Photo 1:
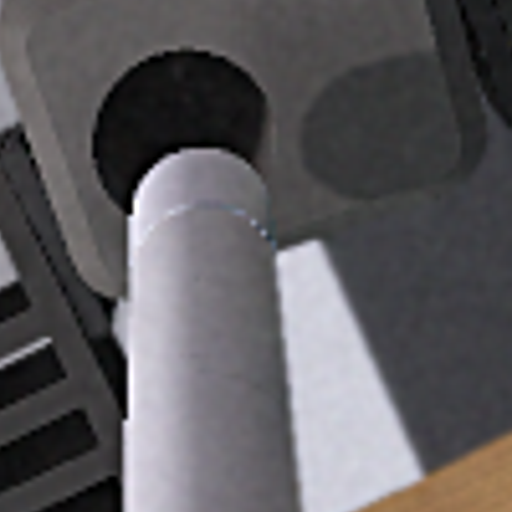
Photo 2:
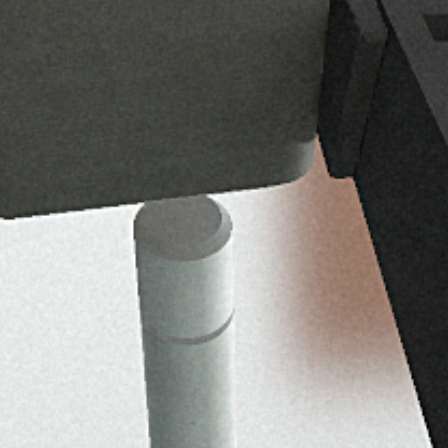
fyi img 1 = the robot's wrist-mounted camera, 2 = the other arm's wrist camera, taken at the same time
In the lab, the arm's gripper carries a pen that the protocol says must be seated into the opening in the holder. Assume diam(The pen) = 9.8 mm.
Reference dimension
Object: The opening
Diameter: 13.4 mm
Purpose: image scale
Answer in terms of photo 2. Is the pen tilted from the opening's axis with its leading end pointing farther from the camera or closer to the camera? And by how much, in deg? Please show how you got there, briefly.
Leading end at (182, 217)
30 mm back along its center line: (192, 424)
If it were straight, that would be at (177, 419)
The difference has a component of 4.4 px closer to the camera
At about 8.05 px/mm, that's 4.4 / 8.05 = 0.5 mm
Its rear end leans asin(0.5 / 30) = 1° that way, so its leading end points farther from the camera
So: 1° farther

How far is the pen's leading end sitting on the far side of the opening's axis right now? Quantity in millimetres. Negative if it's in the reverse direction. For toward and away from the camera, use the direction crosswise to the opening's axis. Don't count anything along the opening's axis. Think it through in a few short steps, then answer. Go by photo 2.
Photo 2: leading end at (182, 217), opening at (178, 135)
Photo 1: leading end at (201, 211), opening at (184, 144)
Let g be the gap along the axis, d the offset away from photo 2's camera, and s the offset to the right in photo 2
s ≈ 0.5 mm
In photo 2 it looks 7.9 mm out along the axis: 0.78 g - 0.62 d = 7.9
In photo 1 it looks 4.7 mm out along the axis: 0.29 g - 0.88 d + 0.39 s = 4.7
Solving: g = 8.2 mm, d = -2.4 mm
So: -2.4
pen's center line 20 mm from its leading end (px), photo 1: (206, 329)
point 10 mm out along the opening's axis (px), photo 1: (190, 187)
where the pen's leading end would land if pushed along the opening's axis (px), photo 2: (183, 151)
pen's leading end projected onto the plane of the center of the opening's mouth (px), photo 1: (195, 175)
